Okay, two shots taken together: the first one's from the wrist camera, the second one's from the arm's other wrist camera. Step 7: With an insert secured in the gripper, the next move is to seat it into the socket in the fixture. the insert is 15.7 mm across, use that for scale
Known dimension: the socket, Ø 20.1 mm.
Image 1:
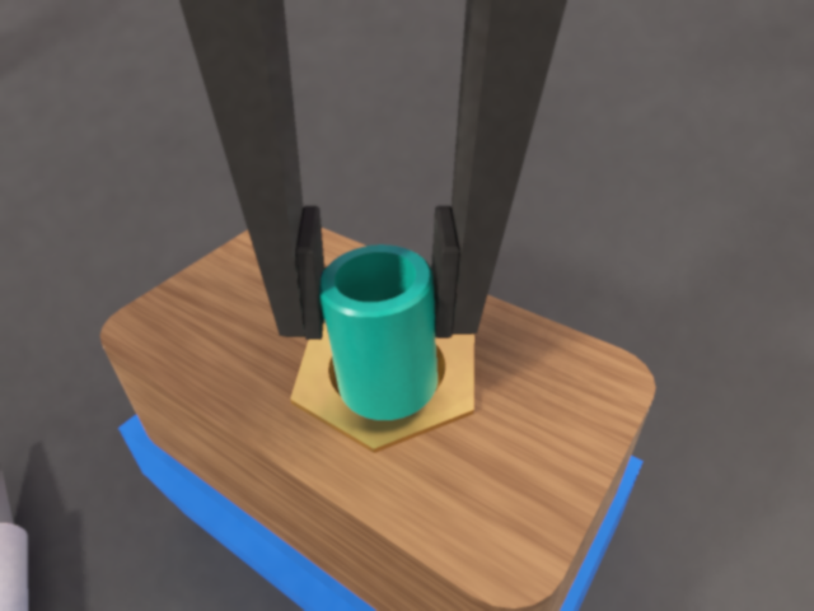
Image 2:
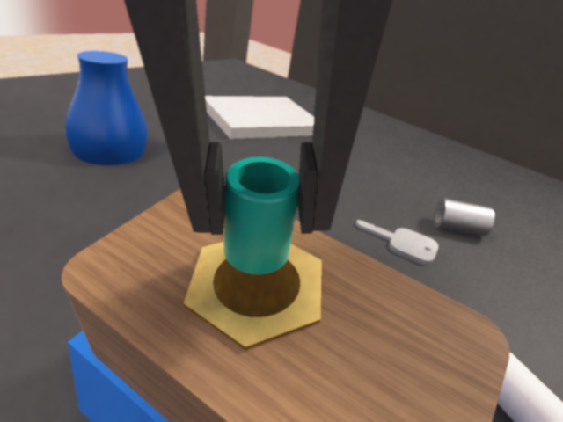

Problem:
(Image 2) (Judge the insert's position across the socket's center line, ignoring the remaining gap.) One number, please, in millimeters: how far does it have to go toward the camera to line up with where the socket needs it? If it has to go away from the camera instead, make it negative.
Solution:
+6.7 mm

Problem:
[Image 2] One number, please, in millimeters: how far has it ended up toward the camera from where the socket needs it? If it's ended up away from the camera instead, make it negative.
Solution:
-6.7 mm

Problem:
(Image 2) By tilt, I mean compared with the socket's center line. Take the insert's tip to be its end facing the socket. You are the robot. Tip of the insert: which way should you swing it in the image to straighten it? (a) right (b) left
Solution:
a

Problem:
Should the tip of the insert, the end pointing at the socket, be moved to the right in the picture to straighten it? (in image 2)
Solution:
Yes

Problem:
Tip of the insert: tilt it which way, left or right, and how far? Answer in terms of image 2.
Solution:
3° to the right
